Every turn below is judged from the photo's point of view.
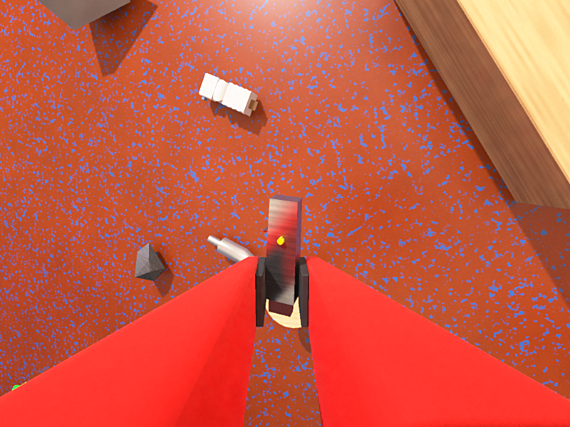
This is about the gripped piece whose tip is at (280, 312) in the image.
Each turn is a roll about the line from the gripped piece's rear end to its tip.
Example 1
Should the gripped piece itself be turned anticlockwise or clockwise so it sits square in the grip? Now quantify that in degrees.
18 degrees anticlockwise
